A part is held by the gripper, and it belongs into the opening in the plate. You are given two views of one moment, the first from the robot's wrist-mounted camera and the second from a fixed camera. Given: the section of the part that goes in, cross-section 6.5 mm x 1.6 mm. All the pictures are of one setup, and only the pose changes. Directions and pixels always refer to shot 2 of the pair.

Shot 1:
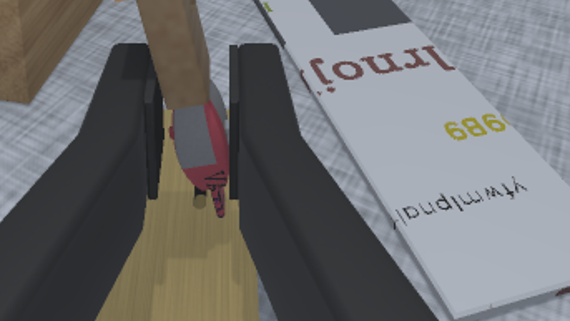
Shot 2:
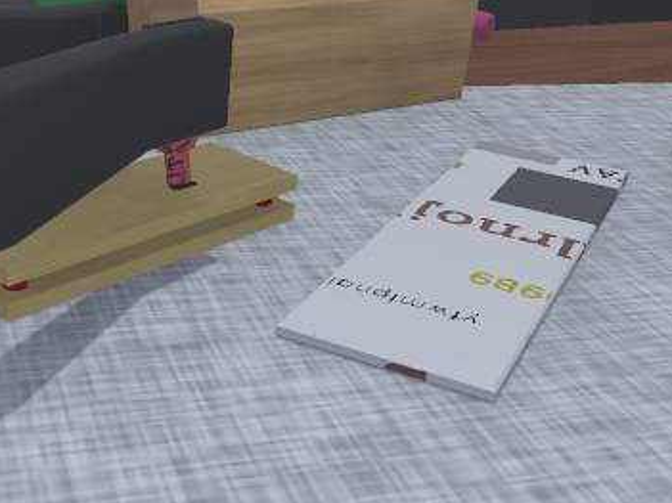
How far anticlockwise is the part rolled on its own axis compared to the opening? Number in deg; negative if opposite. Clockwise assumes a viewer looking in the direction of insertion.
0

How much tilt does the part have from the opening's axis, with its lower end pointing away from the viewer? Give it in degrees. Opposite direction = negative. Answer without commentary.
-8
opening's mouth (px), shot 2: (184, 185)

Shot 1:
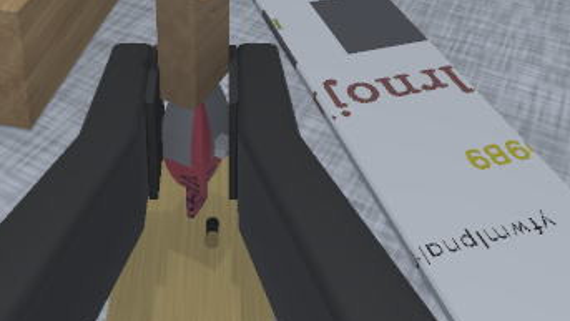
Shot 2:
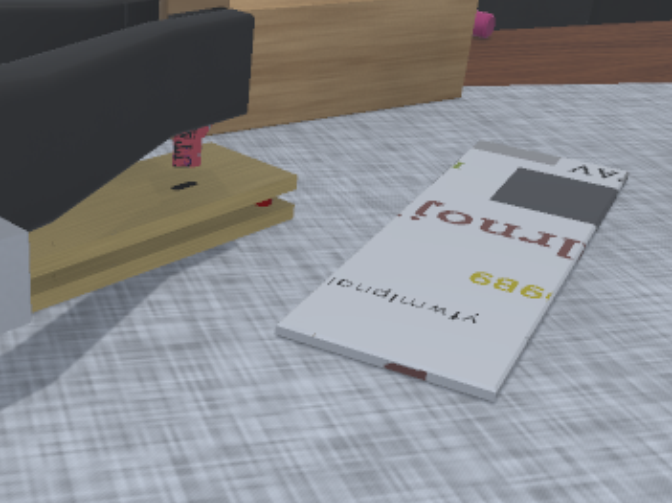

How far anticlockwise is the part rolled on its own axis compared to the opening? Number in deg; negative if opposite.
-28

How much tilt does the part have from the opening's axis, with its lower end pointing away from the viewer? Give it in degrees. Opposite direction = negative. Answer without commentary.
0
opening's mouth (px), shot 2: (184, 185)
